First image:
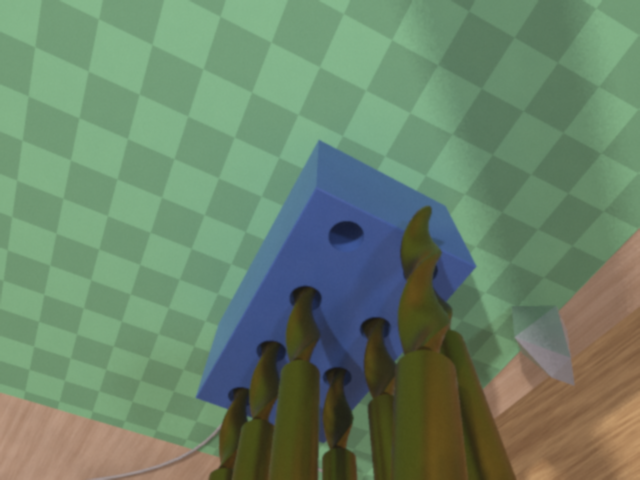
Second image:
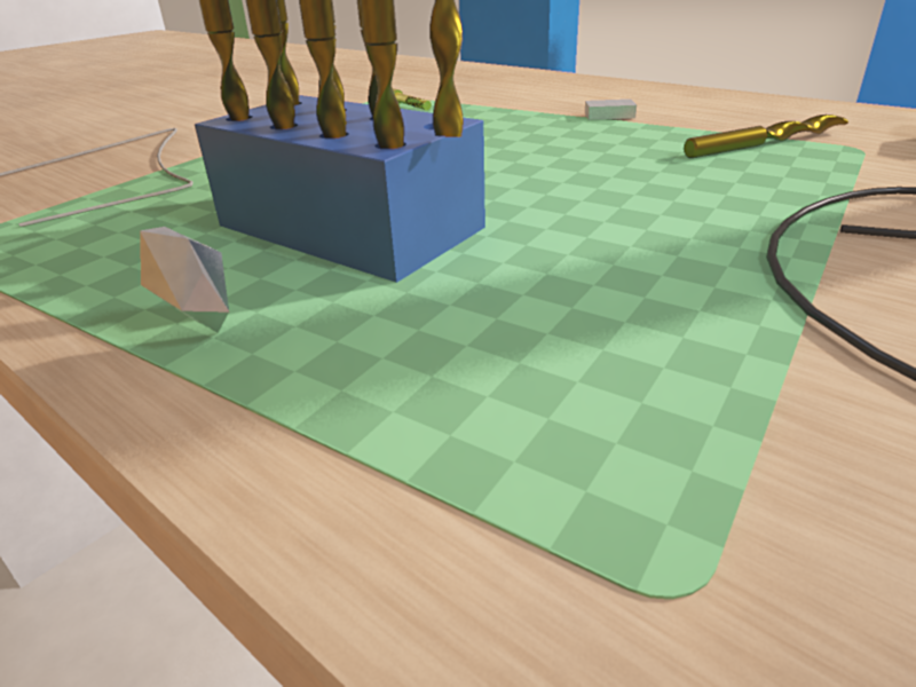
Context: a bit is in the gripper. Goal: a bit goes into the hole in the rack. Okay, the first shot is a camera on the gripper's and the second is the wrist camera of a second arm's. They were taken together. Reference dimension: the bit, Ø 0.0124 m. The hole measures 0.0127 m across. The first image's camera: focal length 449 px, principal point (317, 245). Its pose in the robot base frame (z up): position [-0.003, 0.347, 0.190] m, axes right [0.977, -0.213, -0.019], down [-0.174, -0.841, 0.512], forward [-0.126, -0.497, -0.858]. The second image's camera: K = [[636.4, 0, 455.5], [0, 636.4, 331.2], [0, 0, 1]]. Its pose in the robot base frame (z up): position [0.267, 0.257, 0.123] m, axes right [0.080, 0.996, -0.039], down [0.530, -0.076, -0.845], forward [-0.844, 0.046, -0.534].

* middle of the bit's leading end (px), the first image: (419, 219)
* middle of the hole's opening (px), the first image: (346, 236)
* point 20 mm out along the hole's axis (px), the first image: (348, 268)
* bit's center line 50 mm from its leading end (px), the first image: (423, 313)
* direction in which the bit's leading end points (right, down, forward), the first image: [0.18, -0.51, 0.84]
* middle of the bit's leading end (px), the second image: (448, 136)
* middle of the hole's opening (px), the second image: (438, 126)
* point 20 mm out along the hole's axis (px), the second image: (435, 77)
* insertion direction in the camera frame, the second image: [0.04, 0.84, 0.53]
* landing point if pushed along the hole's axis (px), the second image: (448, 142)
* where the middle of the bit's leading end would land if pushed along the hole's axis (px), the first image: (418, 216)

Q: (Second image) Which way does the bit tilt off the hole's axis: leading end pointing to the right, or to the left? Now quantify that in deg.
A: left, 1 degree

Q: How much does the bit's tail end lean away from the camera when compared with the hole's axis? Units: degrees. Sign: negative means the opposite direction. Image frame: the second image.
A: 9

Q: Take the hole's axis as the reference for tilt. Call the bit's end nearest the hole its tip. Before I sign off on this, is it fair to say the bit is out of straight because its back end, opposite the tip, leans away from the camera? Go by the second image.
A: Yes

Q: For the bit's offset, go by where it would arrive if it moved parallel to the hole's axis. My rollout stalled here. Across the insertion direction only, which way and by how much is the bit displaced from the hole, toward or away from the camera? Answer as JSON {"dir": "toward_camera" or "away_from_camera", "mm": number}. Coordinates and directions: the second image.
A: {"dir": "toward_camera", "mm": 26}
